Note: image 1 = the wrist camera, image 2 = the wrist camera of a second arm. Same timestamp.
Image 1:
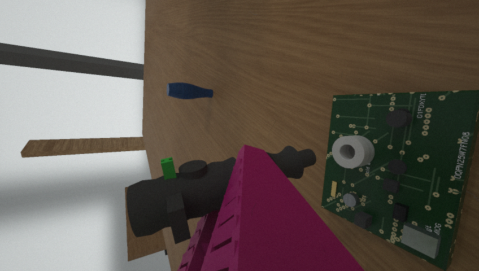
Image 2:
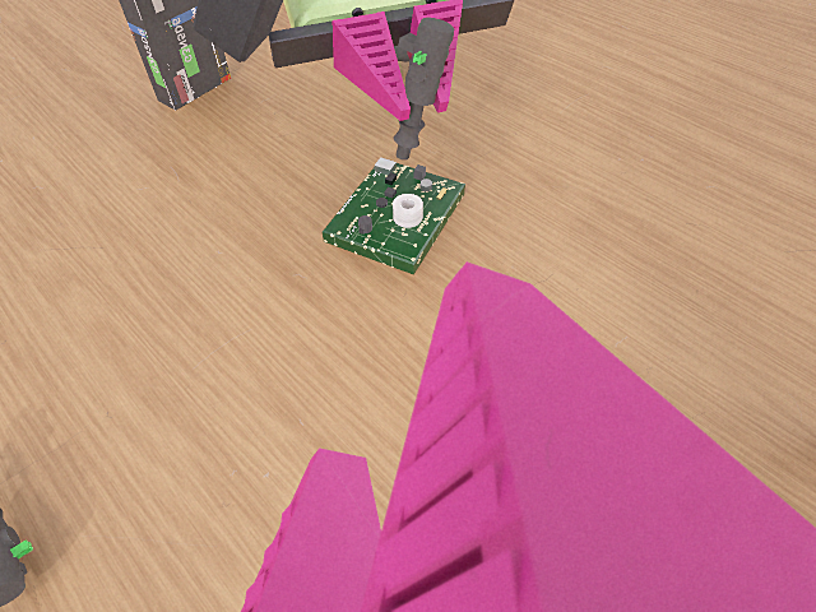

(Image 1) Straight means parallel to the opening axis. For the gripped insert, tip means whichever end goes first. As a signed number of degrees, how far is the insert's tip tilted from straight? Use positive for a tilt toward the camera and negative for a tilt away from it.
+13°
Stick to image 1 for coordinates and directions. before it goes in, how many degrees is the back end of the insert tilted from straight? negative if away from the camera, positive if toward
-13°
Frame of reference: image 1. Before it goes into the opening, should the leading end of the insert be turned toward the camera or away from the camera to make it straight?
away
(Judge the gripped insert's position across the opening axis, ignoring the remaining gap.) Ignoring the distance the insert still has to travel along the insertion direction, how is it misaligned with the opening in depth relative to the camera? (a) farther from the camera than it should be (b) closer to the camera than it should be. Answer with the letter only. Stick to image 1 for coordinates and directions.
b
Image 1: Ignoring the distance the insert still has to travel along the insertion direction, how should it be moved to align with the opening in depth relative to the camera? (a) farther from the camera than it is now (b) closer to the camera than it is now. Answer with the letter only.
a
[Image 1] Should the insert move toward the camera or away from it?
away
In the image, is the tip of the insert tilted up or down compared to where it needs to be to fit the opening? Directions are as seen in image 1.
up
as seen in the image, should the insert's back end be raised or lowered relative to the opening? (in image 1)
it should be raised.
